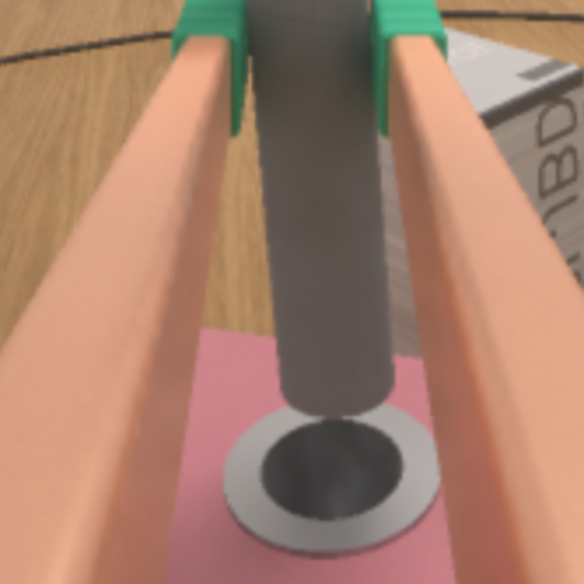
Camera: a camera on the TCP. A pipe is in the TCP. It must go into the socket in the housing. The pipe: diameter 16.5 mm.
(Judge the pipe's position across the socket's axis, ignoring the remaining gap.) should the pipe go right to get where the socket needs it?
no

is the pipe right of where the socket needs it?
yes

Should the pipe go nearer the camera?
Yes
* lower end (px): [337, 380]
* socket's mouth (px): [331, 466]
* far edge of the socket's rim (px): [328, 419]
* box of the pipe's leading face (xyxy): [279, 346, 394, 419]
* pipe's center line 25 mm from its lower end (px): [324, 219]
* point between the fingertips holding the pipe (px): [309, 33]
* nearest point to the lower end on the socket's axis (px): [325, 393]
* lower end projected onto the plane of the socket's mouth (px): [343, 453]
